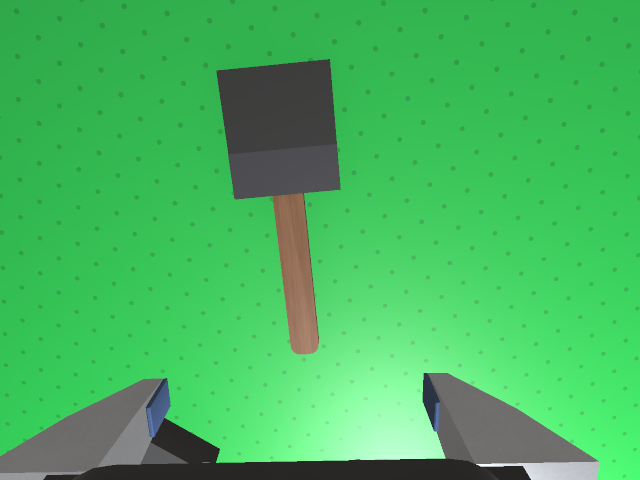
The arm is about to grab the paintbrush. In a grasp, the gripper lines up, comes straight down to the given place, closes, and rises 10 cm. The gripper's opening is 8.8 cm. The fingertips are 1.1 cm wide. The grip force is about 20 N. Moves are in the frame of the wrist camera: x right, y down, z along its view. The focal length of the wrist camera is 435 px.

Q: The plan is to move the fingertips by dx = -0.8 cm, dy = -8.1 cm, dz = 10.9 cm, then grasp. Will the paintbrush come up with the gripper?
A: Yes

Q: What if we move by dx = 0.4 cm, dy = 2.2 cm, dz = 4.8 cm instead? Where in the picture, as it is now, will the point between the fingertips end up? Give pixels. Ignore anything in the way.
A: (309, 401)

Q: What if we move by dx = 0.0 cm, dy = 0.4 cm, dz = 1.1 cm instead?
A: (297, 388)

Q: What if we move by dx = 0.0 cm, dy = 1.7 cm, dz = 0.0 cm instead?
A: (295, 439)

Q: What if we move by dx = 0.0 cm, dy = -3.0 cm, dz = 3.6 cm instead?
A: (300, 290)

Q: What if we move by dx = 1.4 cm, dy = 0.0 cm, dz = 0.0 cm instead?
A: (334, 389)

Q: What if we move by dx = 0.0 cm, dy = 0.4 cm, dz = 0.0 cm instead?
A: (295, 399)

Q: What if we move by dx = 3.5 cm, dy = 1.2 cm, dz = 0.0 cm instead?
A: (395, 424)
